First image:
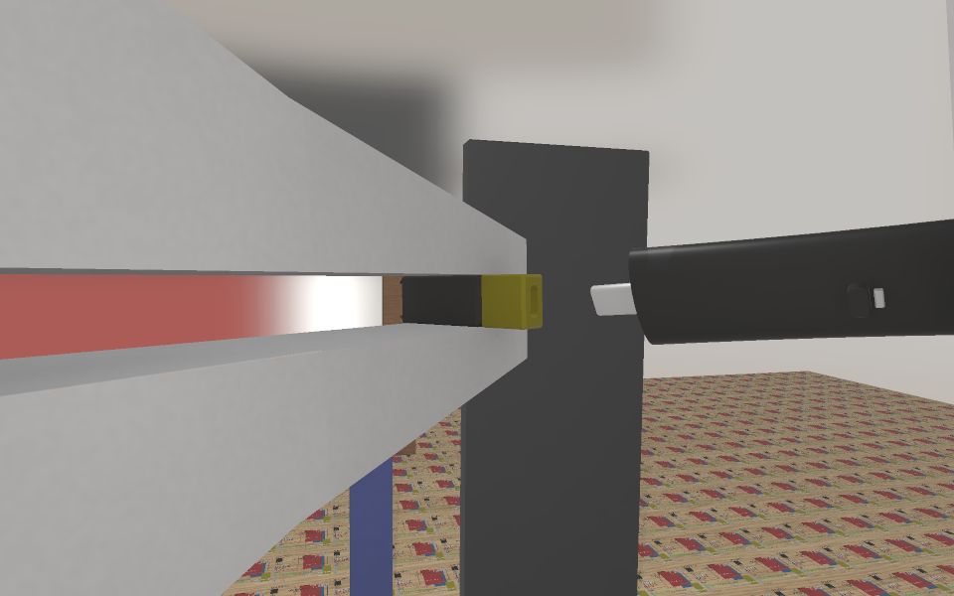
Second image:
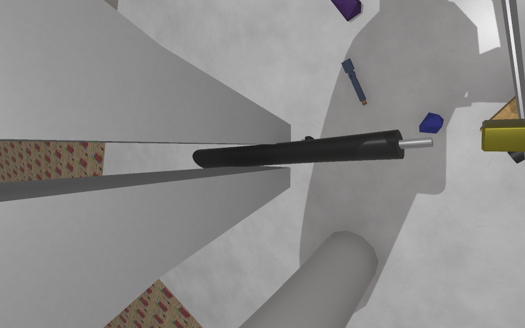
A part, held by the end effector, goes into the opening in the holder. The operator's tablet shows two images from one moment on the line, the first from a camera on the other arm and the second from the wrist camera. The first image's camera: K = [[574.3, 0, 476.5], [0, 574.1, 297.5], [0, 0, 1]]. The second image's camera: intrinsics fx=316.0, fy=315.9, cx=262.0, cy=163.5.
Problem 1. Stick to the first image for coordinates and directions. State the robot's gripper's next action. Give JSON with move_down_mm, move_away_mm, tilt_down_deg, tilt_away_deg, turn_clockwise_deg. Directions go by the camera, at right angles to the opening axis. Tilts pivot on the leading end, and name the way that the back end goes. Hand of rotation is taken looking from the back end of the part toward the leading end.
{"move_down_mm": 0.2, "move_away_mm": -1.3, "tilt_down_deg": 4, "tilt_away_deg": -4, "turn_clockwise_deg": 27}
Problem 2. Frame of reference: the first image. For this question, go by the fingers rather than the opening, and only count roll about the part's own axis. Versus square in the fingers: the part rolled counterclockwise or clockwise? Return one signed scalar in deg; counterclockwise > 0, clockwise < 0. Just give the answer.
+12
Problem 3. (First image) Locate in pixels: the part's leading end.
x=595, y=300
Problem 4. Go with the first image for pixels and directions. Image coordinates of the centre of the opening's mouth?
x=534, y=301
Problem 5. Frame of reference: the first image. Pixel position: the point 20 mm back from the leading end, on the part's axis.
x=780, y=289
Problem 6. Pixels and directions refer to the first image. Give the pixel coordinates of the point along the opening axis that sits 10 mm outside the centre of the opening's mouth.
x=604, y=302
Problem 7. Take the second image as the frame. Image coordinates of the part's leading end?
x=432, y=142
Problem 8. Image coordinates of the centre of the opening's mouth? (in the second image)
x=482, y=135
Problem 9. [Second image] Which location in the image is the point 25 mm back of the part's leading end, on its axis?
x=315, y=151
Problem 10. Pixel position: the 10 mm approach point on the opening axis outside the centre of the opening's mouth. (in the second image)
x=422, y=135
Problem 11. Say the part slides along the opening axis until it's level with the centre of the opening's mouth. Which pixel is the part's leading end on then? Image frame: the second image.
x=481, y=142
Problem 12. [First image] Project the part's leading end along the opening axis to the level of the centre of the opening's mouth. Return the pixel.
x=539, y=299
